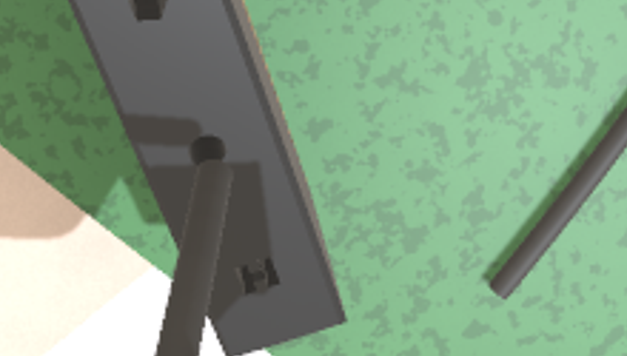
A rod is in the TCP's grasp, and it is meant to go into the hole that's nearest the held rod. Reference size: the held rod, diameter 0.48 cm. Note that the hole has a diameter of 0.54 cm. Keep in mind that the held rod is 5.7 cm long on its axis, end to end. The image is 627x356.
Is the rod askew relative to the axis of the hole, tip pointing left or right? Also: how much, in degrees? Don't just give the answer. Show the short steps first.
Tip at (214, 173)
30 mm back along its center line: (183, 322)
If it were straight, that would be at (240, 322)
The difference has a component of 55.6 px left
At about 8.9 px/mm, that's 55.6 / 8.9 = 6.2 mm
Its tail end leans asin(6.2 / 30) = 12° that way, so its tip points right
=> right, 12 degrees

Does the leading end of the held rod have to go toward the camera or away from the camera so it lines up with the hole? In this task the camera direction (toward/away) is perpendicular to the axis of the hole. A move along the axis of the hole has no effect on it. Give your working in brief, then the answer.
Tip at (214, 173), hole at (207, 151)
Gap along the axis ≈ 9.3 mm
Pushed straight in, it lands at (208, 136)
Its miss has a component of 14.9 px toward the camera
Scale that way ≈ 5.89 px/mm
Offset = 14.9 / 5.89 = 2.5 mm
=> away

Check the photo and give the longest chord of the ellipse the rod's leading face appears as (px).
36 px

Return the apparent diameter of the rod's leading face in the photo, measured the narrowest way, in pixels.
29 px
